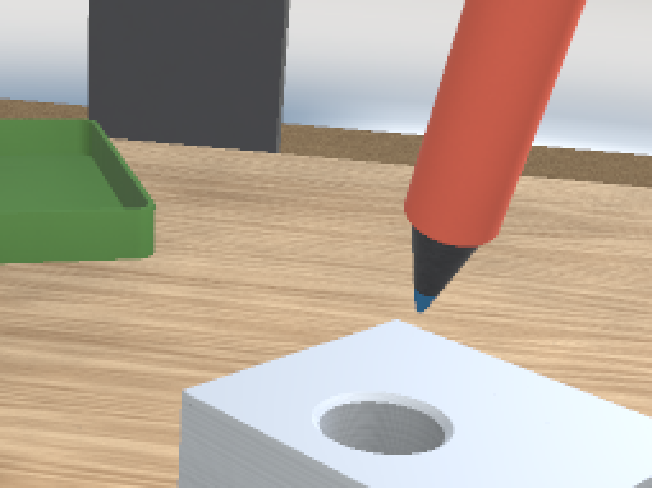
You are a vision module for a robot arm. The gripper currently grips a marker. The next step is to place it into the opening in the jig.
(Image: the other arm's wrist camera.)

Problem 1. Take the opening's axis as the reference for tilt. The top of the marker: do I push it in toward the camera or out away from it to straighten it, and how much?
Out away from the camera, 19.6 degrees

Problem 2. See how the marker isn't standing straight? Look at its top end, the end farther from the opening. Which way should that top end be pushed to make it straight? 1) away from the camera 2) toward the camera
1

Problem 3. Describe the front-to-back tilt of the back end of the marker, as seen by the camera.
Leaning toward the camera

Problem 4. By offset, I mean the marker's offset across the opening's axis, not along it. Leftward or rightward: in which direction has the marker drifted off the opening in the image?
Rightward

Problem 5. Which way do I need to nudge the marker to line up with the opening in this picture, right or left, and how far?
Left, 4.5 mm

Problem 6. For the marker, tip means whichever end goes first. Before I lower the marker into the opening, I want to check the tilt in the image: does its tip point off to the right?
No

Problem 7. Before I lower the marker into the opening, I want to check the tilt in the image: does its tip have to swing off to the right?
Yes
